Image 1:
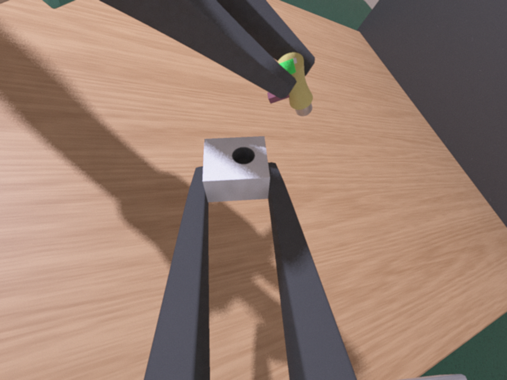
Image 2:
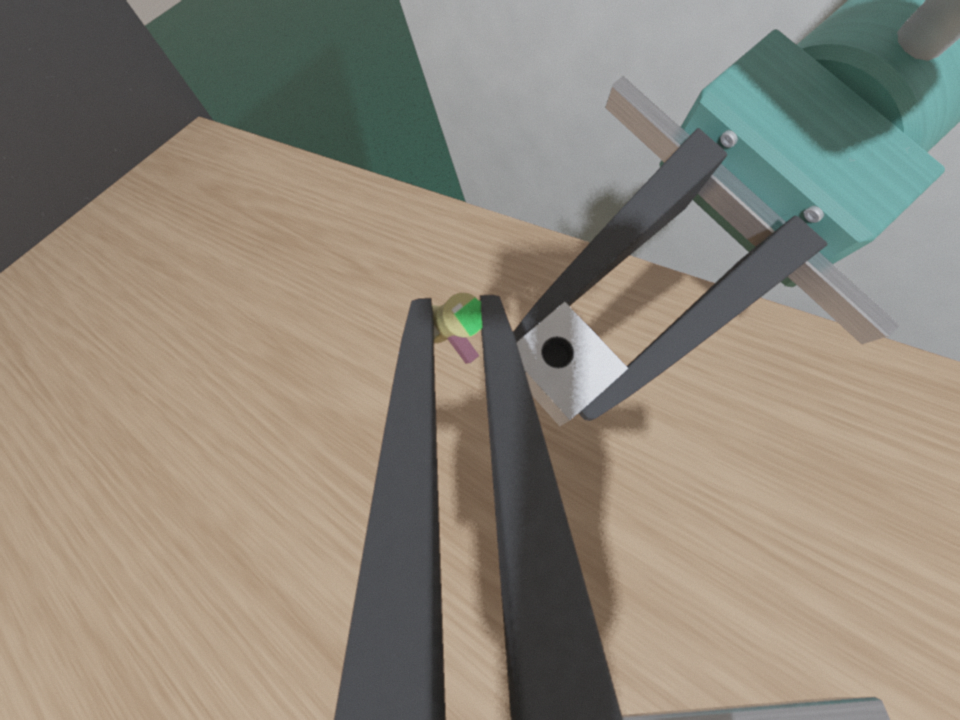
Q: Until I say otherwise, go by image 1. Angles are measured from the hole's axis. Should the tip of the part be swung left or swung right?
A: It should be swung left.

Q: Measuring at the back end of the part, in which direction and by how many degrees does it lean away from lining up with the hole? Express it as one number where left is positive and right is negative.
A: +19.7°

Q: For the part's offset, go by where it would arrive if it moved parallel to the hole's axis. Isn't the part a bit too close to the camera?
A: No

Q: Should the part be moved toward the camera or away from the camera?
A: toward the camera

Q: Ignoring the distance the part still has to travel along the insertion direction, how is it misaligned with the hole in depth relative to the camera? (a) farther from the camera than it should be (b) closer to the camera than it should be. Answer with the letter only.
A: a

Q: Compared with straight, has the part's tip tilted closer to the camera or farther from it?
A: Farther from the camera.

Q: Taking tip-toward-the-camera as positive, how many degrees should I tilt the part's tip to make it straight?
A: 14.8 degrees

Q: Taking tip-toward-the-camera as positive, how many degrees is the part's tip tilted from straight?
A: -14.8 degrees

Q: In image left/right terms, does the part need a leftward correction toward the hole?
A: Yes

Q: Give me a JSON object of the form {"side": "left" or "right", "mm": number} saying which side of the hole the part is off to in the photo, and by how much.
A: {"side": "right", "mm": 24}
